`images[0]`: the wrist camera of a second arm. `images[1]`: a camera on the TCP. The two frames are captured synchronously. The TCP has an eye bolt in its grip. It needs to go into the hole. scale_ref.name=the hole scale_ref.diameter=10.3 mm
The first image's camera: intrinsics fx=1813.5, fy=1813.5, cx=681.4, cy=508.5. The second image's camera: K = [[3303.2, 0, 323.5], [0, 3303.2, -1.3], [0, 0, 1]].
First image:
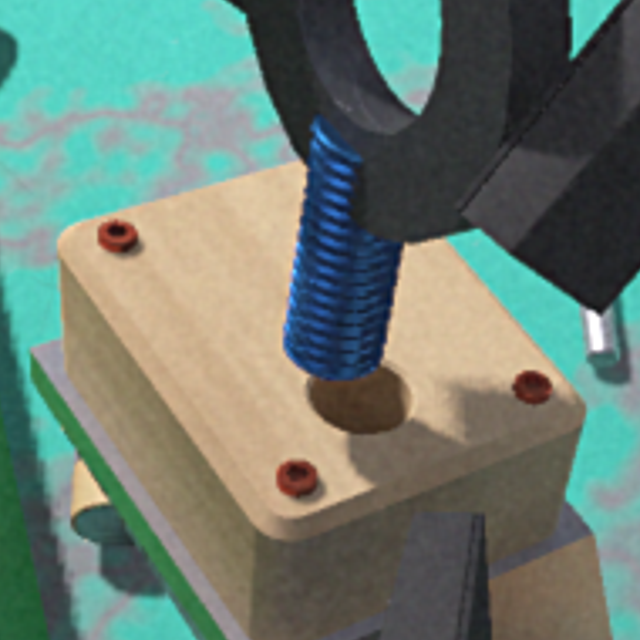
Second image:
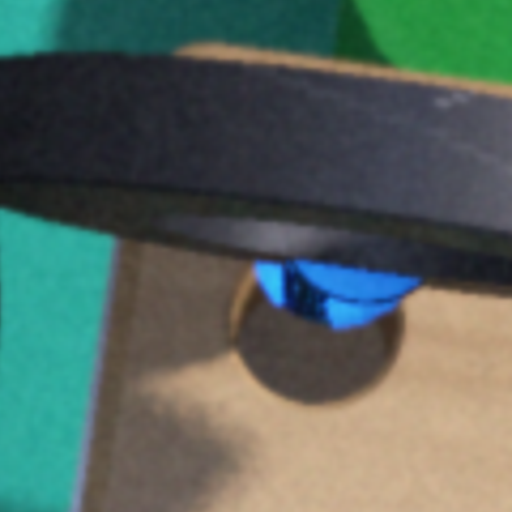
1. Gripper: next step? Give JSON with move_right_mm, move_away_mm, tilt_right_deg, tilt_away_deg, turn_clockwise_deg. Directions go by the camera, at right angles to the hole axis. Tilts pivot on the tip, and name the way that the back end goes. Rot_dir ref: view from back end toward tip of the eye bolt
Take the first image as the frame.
{"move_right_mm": 3.3, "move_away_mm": 1.6, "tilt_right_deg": -3, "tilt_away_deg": -6, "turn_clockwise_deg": 0}
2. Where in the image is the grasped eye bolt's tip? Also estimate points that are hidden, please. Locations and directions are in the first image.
[332, 350]
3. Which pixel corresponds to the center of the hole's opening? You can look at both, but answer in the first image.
[362, 393]
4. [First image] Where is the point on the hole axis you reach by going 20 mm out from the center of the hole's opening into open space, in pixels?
[380, 245]
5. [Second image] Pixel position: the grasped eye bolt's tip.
[334, 246]
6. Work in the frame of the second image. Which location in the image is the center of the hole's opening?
[314, 321]
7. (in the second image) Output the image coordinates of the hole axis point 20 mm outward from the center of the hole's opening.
[319, 268]
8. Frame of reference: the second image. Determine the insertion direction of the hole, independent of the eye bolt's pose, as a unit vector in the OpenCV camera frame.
[-0.02, 0.25, 0.97]
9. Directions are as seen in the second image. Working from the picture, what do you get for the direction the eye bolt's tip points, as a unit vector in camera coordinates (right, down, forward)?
[-0.06, 0.14, 0.99]
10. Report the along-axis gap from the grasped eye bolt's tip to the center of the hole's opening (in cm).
0.72 cm
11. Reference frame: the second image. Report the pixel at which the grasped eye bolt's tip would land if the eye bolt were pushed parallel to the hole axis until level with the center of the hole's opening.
[331, 265]
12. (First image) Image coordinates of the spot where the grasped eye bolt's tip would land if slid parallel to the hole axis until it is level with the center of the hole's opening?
[327, 401]
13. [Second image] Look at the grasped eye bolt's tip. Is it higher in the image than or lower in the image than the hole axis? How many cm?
higher, 0.35 cm
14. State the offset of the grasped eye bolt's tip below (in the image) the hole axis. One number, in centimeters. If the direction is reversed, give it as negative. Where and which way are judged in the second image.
-0.35
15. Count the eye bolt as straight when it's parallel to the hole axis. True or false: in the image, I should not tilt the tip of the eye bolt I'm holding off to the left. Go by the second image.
True
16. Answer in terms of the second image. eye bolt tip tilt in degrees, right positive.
-3
